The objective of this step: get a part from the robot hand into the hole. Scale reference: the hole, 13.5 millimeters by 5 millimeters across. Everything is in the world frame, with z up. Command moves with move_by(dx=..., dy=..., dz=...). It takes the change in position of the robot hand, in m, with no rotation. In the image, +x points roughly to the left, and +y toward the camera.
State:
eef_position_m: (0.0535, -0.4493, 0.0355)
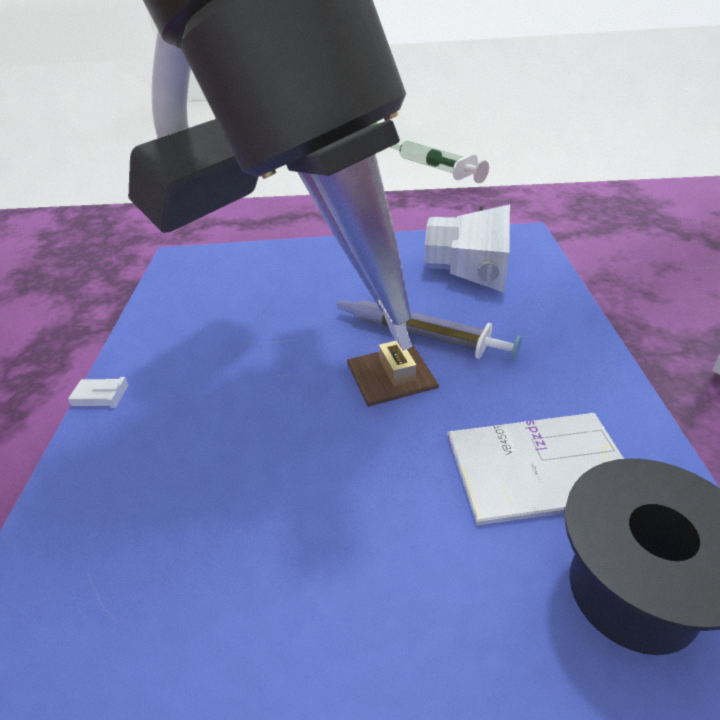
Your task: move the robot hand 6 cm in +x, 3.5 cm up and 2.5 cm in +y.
move_by(dx=0.0600, dy=0.0250, dz=0.0350)
